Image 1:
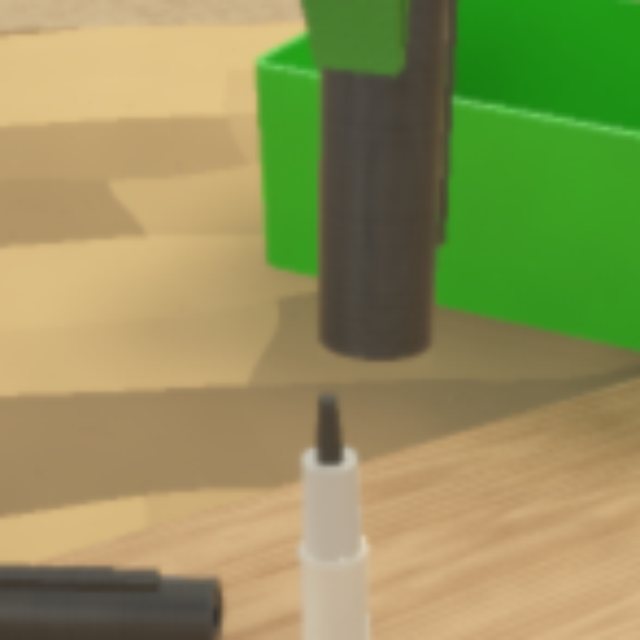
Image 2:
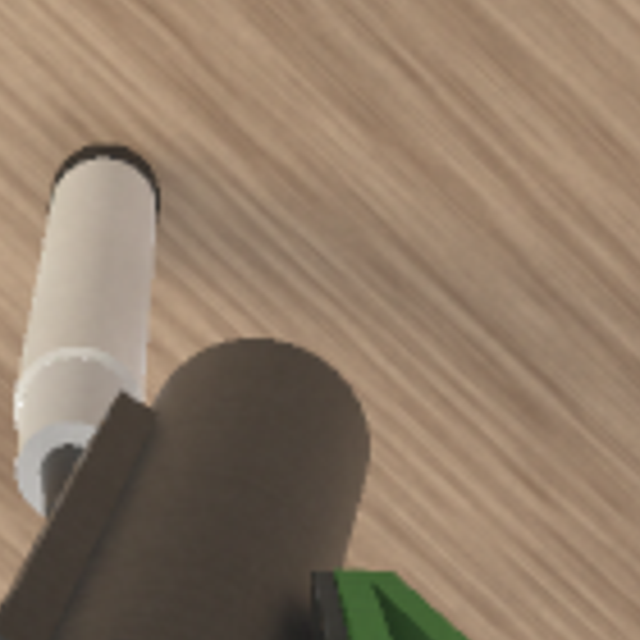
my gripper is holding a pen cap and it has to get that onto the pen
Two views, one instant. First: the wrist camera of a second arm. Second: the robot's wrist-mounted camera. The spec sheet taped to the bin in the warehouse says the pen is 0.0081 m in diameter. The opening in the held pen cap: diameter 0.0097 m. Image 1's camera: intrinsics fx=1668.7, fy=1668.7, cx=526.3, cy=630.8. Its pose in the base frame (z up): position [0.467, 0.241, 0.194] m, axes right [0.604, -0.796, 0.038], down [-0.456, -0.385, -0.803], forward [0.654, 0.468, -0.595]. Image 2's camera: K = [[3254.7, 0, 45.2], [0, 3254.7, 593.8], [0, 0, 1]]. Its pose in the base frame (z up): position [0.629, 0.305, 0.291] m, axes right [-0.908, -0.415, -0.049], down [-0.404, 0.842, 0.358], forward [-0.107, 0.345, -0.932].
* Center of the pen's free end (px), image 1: (327, 397)
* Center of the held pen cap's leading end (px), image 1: (375, 341)
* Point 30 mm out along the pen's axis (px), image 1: (319, 175)
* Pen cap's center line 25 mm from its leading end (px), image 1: (381, 125)
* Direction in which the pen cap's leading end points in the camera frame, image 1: [-0.07, 0.87, 0.49]
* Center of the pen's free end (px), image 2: (63, 517)
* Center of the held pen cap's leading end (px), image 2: (258, 444)
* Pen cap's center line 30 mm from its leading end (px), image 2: (193, 620)
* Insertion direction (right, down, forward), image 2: [0.05, -0.36, 0.93]
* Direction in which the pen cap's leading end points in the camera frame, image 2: [0.17, -0.35, 0.92]
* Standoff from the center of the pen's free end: 15.7 mm
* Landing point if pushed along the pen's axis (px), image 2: (255, 368)
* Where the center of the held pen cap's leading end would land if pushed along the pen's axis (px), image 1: (377, 456)

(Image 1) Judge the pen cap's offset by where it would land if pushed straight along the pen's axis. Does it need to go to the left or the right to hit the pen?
left

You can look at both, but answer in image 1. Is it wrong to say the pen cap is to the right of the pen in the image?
No

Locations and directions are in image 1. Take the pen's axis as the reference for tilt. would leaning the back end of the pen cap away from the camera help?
no

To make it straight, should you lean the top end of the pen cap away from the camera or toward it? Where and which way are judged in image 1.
toward

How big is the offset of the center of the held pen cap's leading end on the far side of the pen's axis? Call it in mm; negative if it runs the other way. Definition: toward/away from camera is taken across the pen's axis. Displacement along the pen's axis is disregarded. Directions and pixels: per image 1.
-15.1

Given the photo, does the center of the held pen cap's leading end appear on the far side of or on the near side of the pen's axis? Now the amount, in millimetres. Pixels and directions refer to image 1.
Near side, 15.1 mm

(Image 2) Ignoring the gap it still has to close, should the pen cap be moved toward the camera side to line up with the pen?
No

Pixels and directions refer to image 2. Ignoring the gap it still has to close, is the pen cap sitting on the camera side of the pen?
Yes
